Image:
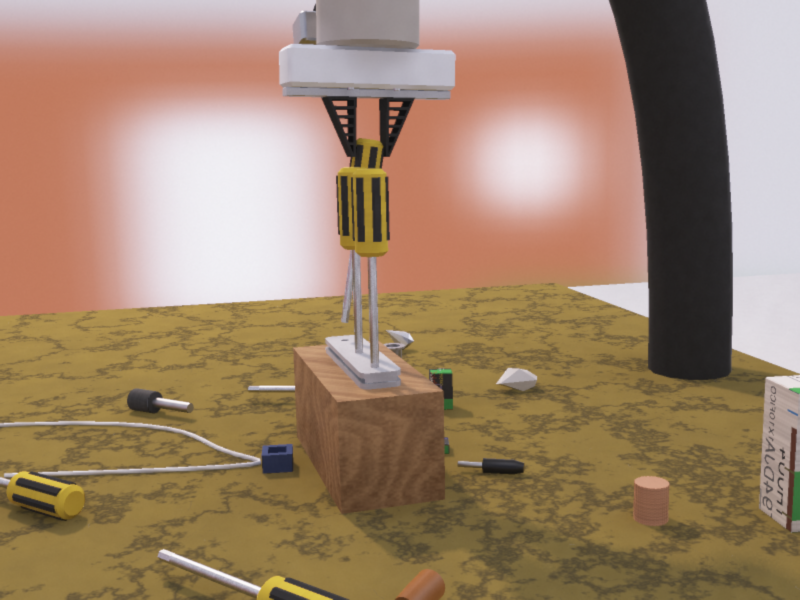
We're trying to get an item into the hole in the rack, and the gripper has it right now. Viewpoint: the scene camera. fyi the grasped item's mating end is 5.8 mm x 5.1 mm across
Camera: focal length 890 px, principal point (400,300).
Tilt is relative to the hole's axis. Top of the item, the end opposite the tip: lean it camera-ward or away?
Camera-ward
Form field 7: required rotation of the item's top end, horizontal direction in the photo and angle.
Left, 10°
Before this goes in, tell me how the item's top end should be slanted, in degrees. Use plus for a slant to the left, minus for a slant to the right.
+10°
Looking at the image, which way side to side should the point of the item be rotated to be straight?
Right
